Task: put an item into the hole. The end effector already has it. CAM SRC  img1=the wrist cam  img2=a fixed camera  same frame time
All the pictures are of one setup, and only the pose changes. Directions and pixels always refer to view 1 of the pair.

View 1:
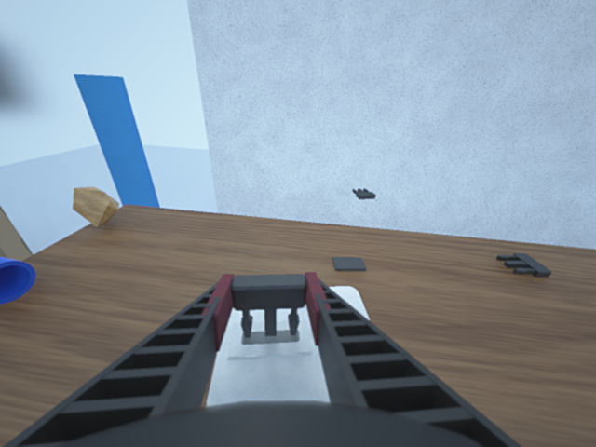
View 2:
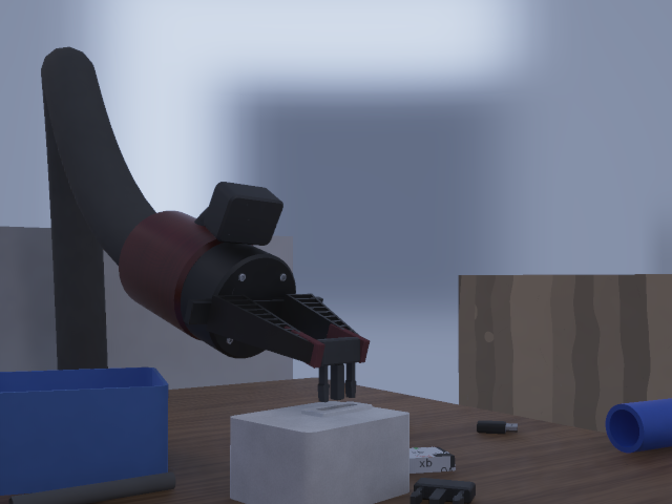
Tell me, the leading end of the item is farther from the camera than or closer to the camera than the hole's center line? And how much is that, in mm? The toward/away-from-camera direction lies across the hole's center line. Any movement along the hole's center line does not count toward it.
0.0 mm
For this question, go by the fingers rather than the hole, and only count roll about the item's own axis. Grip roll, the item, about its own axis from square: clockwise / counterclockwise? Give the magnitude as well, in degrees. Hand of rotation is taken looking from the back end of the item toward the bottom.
0°
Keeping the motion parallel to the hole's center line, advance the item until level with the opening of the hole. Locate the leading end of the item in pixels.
(270, 336)
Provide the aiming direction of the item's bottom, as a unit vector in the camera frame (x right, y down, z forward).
[-0.05, 0.87, 0.50]
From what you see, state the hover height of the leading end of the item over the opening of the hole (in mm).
4.2

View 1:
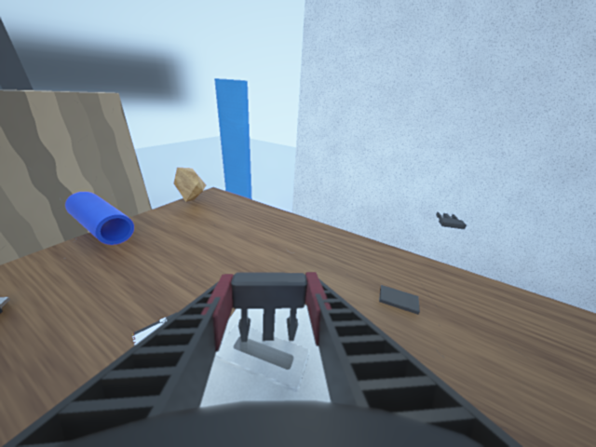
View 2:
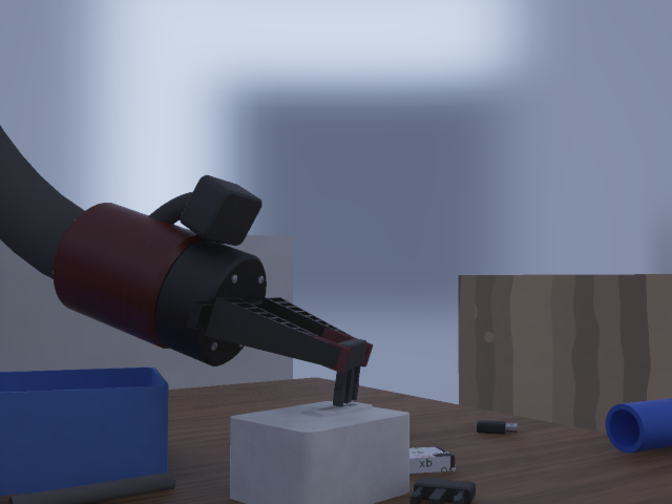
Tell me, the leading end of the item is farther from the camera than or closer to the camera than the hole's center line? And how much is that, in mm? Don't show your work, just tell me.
5.4 mm farther
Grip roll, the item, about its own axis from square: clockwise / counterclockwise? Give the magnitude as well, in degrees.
0°
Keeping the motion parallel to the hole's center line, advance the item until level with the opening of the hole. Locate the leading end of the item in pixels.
(268, 340)
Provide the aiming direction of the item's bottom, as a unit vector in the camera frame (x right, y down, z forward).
[-0.08, 0.92, 0.38]
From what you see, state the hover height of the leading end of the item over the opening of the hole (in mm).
3.2
